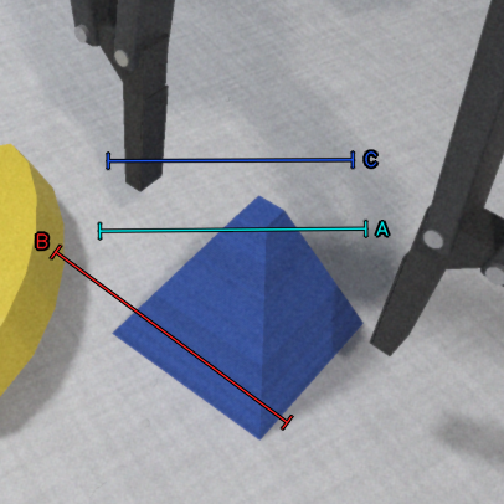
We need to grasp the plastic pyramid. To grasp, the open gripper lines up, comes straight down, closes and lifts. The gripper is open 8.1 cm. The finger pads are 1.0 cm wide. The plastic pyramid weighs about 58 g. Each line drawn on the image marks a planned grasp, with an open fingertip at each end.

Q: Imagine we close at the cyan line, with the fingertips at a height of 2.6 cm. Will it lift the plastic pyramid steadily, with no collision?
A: No
